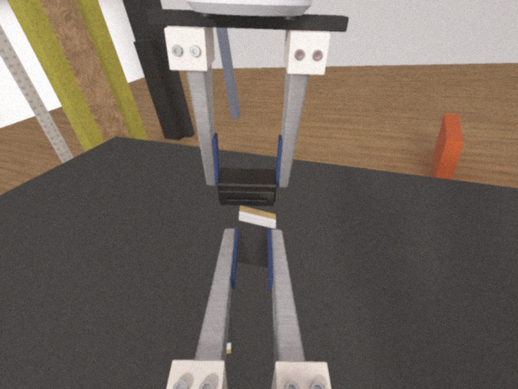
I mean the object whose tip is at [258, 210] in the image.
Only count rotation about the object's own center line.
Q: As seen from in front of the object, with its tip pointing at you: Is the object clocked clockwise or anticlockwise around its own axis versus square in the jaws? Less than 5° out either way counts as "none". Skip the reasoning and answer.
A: anticlockwise
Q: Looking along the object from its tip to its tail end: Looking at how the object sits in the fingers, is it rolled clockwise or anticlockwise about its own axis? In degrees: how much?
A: 22° anticlockwise
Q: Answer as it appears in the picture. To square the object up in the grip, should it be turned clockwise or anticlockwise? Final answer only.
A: anticlockwise
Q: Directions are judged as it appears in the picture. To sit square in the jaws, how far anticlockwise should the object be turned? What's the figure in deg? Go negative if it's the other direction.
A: 22
